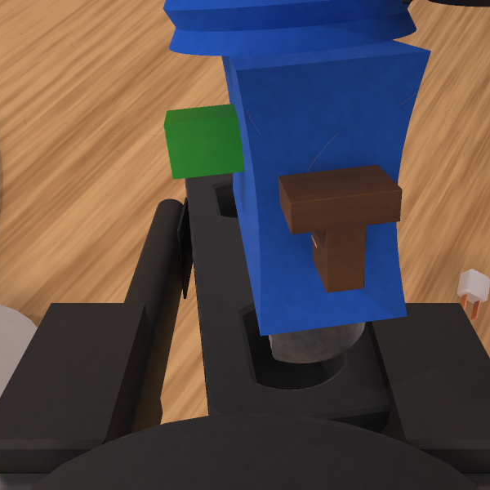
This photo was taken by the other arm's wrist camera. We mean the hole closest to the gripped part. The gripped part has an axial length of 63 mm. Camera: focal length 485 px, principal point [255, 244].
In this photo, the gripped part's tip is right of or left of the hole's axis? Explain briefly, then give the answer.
Tip at [301, 321], hole at [286, 338]
Gap along the axis ≈ 12.4 mm
Pushed straight in, it lands at [298, 373]
Its miss has a component of 13.2 px right
Scale that way ≈ 5.32 px/mm
Offset = 13.2 / 5.32 = 2.5 mm
So: Right

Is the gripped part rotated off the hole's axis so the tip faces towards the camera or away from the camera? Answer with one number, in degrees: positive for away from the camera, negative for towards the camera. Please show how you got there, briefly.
If it were straight, the gripped part would be seen about 49° from end-on
It's seen about 52° from end-on
Its back end leans 52 - 49 = 3° away from the camera, so its tip points towards the camera
So: -3

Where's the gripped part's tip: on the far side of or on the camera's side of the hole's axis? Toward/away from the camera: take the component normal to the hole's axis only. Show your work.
Tip at [301, 321], hole at [286, 338]
Gap along the axis ≈ 12.4 mm
Pushed straight in, it lands at [298, 373]
Its miss has a component of 34.3 px towards the camera
Scale that way ≈ 3.84 px/mm
Offset = 34.3 / 3.84 = 8.9 mm
So: Camera's side

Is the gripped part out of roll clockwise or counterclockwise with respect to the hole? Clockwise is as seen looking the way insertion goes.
Clockwise

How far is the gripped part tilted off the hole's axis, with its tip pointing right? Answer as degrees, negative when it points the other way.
5
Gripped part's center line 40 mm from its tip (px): [291, 71]
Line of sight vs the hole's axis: 47°
